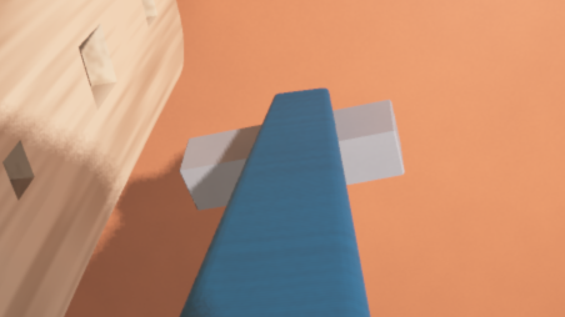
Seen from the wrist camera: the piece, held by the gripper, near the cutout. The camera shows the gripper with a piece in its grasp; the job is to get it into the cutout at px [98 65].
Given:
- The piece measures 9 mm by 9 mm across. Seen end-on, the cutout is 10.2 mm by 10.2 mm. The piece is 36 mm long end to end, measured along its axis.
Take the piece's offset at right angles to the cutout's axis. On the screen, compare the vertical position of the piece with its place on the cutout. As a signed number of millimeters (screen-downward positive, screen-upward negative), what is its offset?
+19 mm
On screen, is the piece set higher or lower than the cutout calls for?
lower
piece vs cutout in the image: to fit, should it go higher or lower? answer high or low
high
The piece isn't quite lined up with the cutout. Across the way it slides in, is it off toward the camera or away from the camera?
away
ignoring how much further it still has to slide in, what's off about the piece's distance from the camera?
it's too far
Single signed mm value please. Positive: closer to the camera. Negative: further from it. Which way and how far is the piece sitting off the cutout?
-17
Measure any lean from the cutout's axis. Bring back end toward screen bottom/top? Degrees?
Toward screen bottom, 4°
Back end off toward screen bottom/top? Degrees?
Toward screen top, 4°
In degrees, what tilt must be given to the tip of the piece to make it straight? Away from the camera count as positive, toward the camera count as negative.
-3°
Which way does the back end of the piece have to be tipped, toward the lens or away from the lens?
Away from the lens
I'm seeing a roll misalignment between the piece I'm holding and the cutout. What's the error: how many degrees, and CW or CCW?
7° CCW
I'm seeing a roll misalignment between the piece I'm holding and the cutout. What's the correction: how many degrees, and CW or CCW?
7° CW
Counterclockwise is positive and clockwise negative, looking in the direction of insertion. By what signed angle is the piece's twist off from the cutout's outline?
+7°
